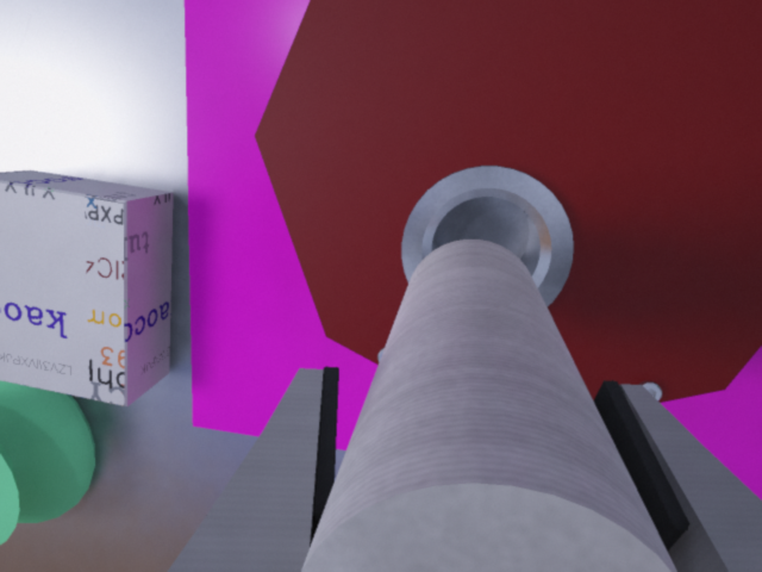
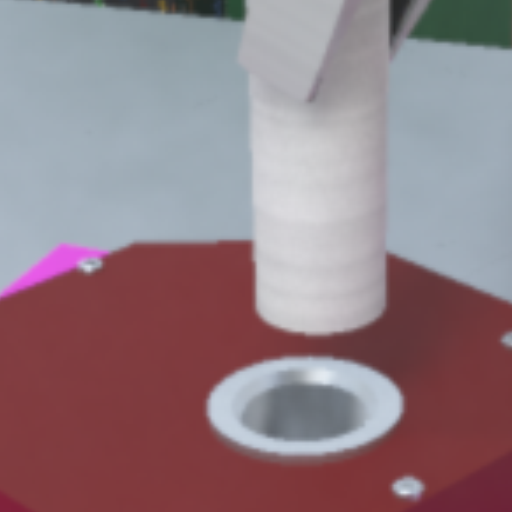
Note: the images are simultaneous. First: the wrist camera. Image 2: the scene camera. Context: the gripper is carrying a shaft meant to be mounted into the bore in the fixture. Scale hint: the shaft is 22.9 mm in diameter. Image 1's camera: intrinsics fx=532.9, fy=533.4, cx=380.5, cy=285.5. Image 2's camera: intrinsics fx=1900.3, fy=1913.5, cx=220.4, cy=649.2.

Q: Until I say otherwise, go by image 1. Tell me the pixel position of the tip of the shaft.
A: (470, 302)
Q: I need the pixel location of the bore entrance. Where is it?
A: (485, 252)
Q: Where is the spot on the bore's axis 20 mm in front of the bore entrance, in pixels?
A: (489, 275)
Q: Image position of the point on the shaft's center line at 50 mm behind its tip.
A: (477, 471)
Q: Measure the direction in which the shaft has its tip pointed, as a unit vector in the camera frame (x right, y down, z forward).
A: [0.15, -0.26, 0.95]
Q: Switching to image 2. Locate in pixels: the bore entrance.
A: (304, 403)
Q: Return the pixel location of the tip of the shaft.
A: (320, 303)
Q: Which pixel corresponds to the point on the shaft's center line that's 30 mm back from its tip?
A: (319, 139)
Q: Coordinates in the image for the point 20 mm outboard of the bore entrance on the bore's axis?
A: (303, 305)
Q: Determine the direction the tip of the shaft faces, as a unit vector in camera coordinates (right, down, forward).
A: [0.04, 0.80, 0.60]
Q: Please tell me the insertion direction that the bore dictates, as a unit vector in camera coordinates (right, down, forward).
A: [0.04, 0.80, 0.60]
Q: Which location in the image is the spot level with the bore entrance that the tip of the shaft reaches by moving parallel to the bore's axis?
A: (321, 415)
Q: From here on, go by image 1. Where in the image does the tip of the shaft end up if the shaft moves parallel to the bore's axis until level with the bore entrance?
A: (469, 272)
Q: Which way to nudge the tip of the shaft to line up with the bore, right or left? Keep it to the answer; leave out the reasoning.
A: Right
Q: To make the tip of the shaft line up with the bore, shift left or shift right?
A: Right
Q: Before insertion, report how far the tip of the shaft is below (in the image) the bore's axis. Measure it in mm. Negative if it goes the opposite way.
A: 4
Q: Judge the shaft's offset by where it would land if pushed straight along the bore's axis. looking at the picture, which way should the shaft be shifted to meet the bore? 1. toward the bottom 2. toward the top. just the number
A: 2
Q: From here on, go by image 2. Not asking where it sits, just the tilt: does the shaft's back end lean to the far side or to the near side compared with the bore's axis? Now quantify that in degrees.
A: 0.0°
